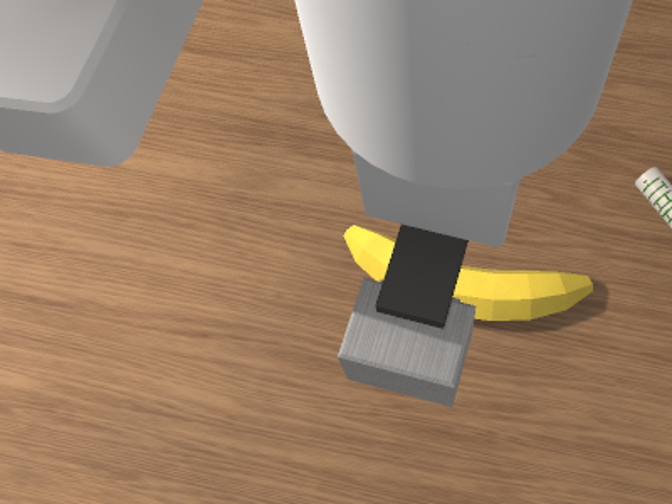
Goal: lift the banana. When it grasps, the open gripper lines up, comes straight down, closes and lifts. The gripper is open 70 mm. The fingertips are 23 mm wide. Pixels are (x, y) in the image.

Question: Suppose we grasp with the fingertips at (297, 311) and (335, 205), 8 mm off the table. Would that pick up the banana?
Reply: No.
